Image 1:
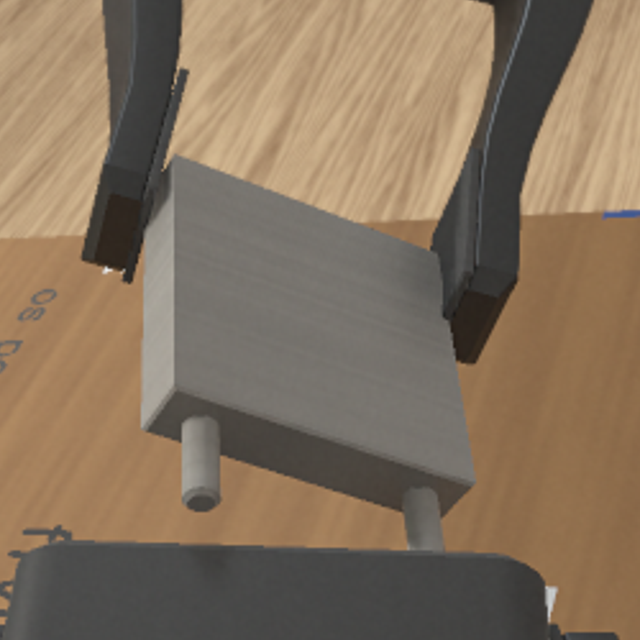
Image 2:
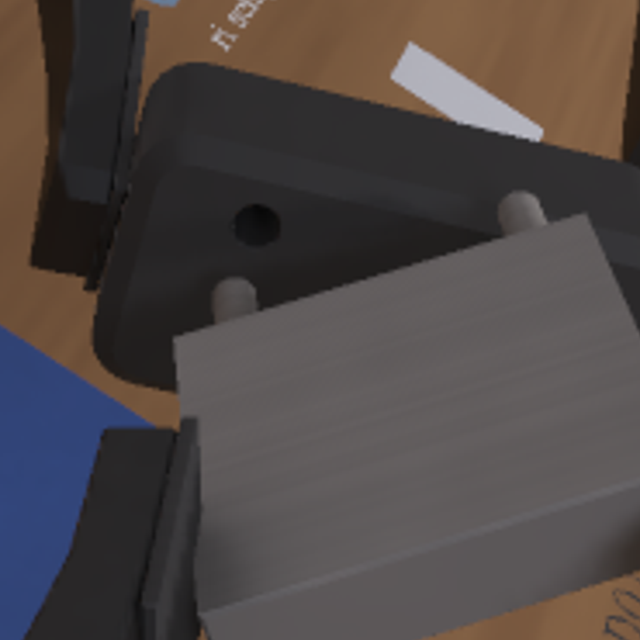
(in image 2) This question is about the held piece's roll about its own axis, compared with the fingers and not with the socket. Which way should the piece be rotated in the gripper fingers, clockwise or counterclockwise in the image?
Clockwise
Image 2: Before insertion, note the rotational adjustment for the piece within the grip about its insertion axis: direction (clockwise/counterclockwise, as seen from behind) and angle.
Clockwise, 14.4°
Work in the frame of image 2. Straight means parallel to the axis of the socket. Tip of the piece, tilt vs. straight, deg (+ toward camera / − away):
1.8°
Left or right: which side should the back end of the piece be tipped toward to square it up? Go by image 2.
Left
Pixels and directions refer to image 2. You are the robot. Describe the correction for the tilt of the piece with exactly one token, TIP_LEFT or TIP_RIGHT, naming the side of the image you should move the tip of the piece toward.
TIP_RIGHT
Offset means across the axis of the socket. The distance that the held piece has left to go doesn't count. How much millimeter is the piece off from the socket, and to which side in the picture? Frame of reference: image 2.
2 mm to the left
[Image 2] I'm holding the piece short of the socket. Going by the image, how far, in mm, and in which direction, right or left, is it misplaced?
2 mm, left
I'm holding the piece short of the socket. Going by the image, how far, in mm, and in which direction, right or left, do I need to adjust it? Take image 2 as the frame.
2 mm, right
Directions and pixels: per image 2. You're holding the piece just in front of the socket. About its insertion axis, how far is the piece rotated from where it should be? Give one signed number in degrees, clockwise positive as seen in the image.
-30.4°
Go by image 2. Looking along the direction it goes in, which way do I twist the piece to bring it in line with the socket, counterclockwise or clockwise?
Twist it 30.4° clockwise.
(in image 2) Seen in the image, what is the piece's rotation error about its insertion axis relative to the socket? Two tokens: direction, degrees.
anticlockwise 30.4
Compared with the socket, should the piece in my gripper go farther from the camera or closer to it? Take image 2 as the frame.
It should go farther from the camera.
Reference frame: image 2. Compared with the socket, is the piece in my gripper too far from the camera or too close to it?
It's too close to the camera.
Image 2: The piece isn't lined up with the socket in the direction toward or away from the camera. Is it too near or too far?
Too near
